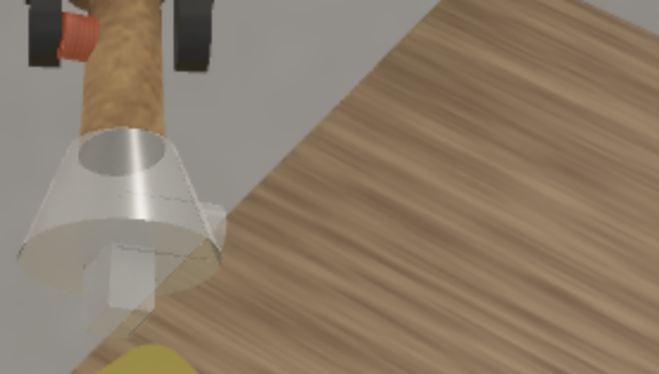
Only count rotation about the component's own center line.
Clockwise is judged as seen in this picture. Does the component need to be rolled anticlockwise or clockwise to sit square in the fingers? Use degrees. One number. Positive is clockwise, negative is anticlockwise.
-16

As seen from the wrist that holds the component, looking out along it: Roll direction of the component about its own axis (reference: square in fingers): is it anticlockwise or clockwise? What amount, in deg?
anticlockwise, 16°

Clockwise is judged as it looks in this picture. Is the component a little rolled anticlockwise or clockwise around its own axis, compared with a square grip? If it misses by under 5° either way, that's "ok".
clockwise
